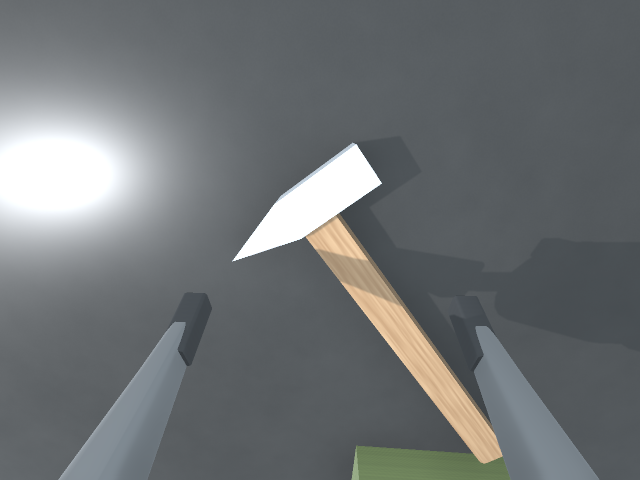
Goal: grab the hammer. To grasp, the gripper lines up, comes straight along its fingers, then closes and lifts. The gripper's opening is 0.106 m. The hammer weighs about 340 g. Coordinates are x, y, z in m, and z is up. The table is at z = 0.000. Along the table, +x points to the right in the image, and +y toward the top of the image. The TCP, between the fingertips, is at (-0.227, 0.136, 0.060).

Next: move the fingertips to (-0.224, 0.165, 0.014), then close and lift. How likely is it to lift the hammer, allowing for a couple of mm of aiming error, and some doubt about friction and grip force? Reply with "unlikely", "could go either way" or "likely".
could go either way

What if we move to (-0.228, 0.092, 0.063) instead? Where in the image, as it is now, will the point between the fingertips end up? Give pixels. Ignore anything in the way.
(325, 385)

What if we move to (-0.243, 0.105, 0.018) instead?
(300, 309)
